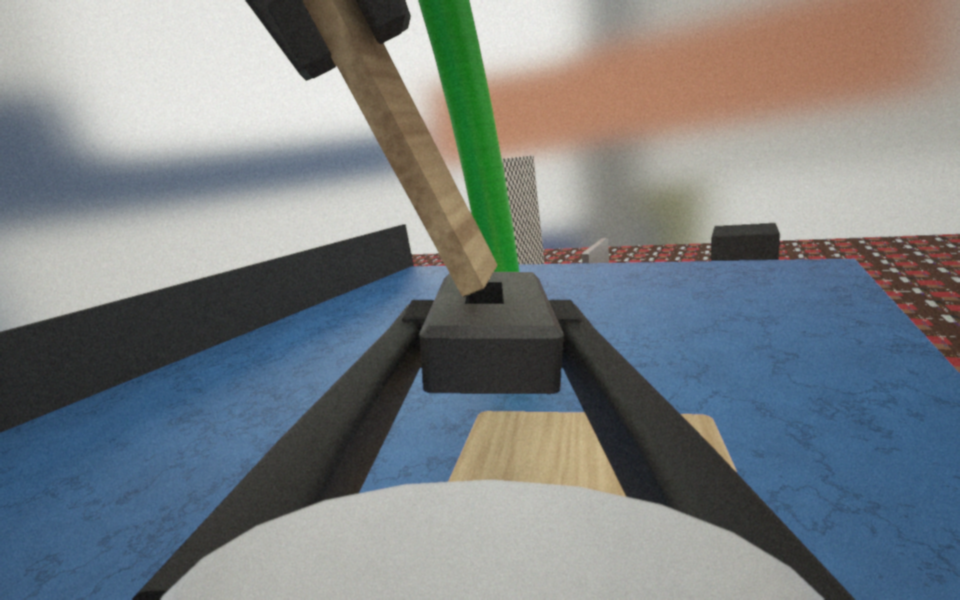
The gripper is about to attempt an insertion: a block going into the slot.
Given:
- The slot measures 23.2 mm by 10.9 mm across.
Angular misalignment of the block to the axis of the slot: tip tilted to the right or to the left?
right
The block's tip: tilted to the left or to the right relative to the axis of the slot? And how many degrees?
26.6 degrees right
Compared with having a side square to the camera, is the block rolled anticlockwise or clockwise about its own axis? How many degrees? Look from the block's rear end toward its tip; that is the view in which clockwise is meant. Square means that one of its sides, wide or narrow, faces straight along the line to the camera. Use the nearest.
21.5 degrees clockwise
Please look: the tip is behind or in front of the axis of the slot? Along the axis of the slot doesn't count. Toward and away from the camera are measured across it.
behind
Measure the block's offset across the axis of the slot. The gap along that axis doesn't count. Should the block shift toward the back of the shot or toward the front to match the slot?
Toward the front
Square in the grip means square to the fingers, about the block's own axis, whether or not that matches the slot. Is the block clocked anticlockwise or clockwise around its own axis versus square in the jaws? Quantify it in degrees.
25.5 degrees clockwise
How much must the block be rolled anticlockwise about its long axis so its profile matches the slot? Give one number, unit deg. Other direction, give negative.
+13.4
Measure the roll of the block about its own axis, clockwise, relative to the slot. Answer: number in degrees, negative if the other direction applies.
+13.4
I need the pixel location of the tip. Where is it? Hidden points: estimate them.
(481, 280)
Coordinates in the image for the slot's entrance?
(485, 292)
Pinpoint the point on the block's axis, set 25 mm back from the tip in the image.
(442, 206)
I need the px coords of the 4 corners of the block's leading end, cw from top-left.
(478, 274), (497, 265), (484, 288), (462, 297)
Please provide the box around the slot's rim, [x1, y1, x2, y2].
[464, 282, 504, 303]
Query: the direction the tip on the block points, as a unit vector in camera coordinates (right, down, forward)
[0.46, 0.85, 0.26]
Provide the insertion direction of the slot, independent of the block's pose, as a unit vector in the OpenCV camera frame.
[0.01, 0.95, 0.30]
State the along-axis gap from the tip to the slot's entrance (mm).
2.7
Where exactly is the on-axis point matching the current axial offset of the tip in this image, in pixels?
(484, 283)
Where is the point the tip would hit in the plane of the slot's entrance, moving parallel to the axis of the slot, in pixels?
(481, 289)
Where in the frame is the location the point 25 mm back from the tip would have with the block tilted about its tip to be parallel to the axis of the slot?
(480, 196)
